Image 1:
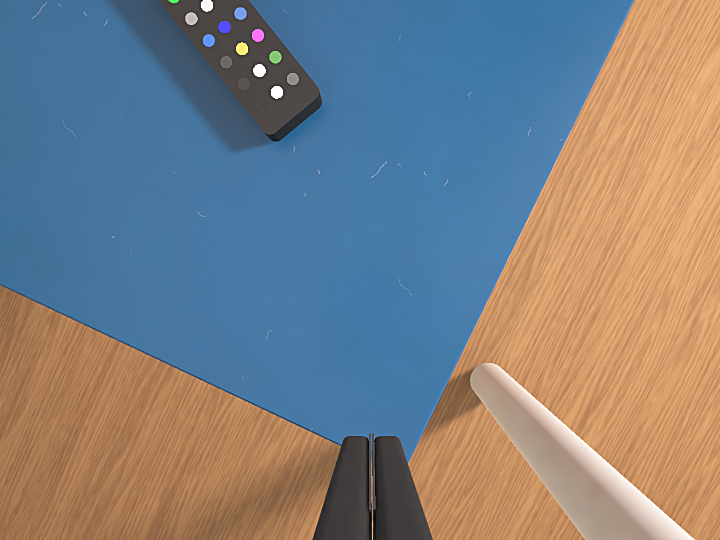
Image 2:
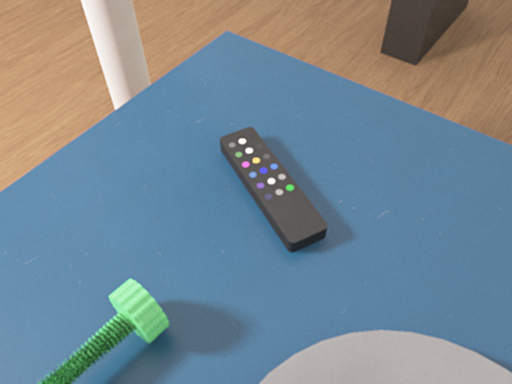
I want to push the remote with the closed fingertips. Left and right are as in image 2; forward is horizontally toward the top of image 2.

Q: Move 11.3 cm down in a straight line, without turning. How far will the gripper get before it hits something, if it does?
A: All the way
